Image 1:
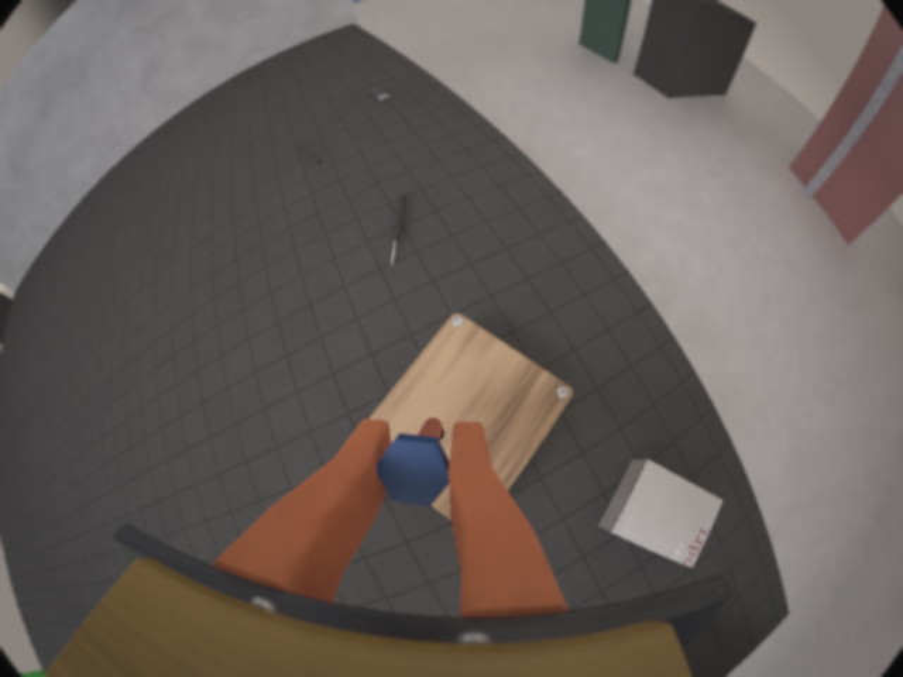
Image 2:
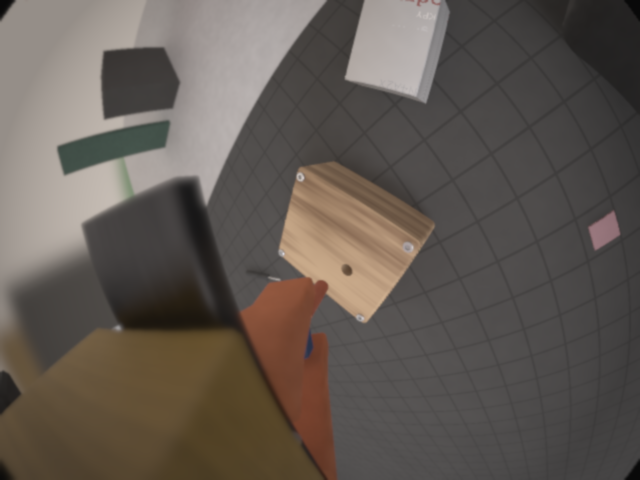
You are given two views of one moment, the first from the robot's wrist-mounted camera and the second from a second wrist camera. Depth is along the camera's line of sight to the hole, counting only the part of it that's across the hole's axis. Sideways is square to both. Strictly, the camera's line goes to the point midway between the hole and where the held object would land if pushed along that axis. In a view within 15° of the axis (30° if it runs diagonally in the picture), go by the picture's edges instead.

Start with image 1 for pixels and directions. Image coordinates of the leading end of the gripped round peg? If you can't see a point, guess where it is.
(433, 425)
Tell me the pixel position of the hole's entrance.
(435, 432)
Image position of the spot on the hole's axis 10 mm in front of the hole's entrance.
(433, 431)
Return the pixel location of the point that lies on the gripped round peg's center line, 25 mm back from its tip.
(425, 443)
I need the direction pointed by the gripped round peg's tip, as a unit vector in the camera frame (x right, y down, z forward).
[0.06, -0.01, 1.00]
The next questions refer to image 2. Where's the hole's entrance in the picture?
(346, 270)
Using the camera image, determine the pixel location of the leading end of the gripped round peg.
(322, 285)
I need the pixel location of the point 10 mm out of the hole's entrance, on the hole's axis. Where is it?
(338, 277)
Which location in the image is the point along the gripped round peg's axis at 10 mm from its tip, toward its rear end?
(317, 293)
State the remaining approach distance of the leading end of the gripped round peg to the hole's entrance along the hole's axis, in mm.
24.3 mm
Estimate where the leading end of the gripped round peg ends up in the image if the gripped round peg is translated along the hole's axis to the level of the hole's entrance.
(345, 267)
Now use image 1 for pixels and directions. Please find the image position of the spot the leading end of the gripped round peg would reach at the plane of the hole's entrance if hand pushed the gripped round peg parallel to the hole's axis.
(439, 430)
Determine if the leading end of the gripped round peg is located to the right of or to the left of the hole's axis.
right
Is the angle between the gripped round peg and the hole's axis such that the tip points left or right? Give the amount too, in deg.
1 degree left
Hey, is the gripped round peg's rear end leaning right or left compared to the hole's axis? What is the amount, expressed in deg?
1 degree right
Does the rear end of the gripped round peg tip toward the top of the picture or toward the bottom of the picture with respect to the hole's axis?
down
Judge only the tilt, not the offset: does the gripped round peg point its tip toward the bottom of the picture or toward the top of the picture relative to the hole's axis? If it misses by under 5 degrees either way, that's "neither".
up
